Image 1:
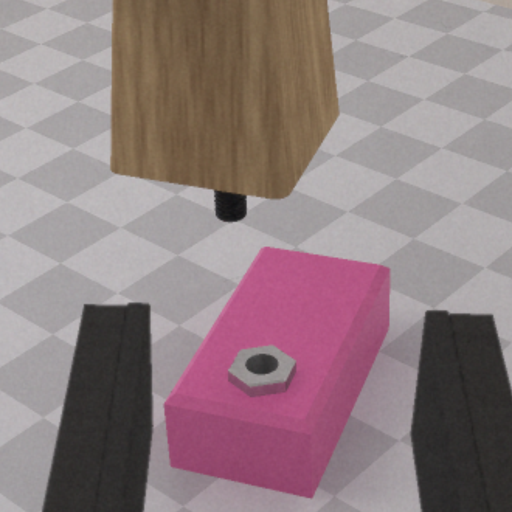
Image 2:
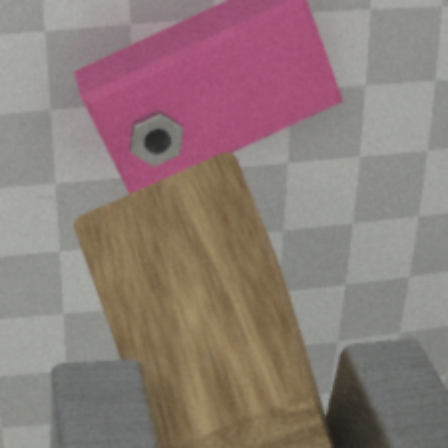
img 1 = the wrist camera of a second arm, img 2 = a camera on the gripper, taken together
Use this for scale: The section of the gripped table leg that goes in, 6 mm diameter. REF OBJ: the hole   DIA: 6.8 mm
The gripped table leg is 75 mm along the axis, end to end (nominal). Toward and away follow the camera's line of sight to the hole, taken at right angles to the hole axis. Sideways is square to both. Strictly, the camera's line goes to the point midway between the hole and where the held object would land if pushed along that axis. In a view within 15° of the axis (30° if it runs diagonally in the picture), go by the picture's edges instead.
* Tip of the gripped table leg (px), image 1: (231, 214)
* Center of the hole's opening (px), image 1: (262, 364)
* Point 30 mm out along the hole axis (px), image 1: (255, 240)
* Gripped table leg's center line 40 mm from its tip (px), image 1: (221, 12)
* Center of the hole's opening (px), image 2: (157, 141)
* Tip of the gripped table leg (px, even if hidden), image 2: (168, 210)
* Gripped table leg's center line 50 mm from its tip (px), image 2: (220, 365)
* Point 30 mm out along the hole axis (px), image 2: (181, 200)
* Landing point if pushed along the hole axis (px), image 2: (140, 135)
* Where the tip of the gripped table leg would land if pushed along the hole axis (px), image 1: (241, 370)

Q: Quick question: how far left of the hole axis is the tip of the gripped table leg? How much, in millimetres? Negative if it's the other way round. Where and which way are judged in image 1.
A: +4

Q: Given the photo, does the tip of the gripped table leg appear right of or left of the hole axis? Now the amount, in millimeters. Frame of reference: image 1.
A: Left, 4 mm

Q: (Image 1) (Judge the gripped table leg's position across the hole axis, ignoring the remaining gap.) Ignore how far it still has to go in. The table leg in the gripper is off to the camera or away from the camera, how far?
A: To the camera, 2 mm.

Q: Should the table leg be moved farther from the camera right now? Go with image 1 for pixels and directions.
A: Yes

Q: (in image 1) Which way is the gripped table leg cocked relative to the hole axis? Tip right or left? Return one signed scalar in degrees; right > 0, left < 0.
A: -0.6

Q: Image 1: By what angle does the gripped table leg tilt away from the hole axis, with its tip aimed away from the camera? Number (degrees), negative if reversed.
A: +0.9
